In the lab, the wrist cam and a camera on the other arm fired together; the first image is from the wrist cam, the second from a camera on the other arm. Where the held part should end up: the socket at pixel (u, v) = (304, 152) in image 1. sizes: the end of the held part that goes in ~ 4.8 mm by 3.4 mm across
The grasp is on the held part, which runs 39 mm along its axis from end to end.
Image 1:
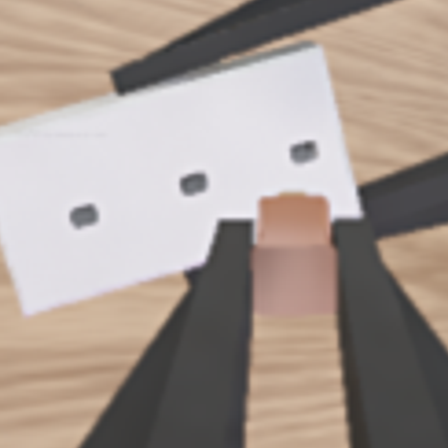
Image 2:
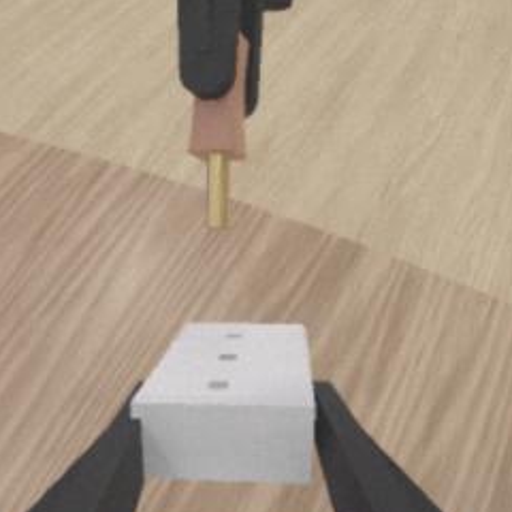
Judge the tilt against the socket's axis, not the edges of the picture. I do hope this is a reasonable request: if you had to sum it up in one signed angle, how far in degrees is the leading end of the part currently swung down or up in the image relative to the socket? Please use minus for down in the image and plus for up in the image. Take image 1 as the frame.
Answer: +2°
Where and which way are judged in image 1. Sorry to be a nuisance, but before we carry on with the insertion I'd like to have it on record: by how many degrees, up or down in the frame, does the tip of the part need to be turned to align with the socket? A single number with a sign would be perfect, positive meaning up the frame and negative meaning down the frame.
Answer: -2°
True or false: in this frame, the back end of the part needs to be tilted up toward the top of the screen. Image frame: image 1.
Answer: True
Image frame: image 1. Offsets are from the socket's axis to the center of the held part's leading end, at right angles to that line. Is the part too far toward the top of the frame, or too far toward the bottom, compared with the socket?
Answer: Too far toward the bottom
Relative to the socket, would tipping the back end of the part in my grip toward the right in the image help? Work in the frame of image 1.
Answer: Yes
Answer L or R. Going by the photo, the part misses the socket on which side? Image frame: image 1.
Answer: L
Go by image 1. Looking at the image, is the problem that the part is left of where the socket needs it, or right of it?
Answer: It's left of it.
